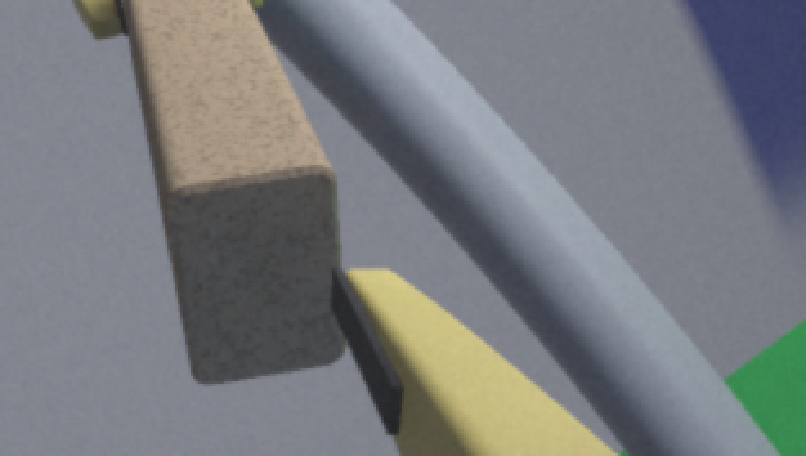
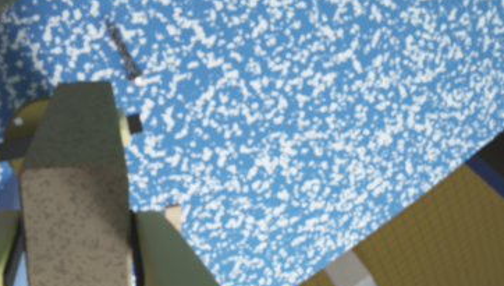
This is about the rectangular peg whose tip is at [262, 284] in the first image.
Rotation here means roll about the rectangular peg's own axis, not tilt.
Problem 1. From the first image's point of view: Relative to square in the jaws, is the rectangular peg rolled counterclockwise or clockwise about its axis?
Clockwise
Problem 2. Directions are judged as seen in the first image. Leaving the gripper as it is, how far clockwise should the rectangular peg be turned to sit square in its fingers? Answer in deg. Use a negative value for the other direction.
-2.8
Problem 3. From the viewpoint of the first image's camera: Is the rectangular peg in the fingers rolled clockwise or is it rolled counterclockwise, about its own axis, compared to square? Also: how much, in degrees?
2.8° clockwise
